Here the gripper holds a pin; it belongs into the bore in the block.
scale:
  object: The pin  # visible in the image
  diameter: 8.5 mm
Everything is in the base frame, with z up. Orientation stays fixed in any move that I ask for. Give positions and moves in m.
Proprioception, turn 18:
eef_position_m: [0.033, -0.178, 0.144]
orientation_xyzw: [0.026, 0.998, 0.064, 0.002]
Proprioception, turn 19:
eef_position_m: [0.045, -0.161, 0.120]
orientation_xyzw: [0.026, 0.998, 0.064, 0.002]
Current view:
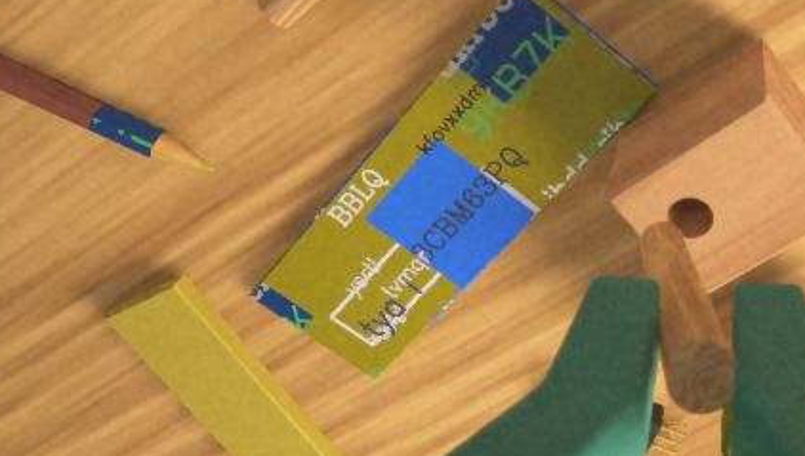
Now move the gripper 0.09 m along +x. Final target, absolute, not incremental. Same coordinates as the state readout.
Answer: [0.135, -0.161, 0.120]
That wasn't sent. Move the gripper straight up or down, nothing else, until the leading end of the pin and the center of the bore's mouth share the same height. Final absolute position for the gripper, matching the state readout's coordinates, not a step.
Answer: [0.045, -0.161, 0.108]
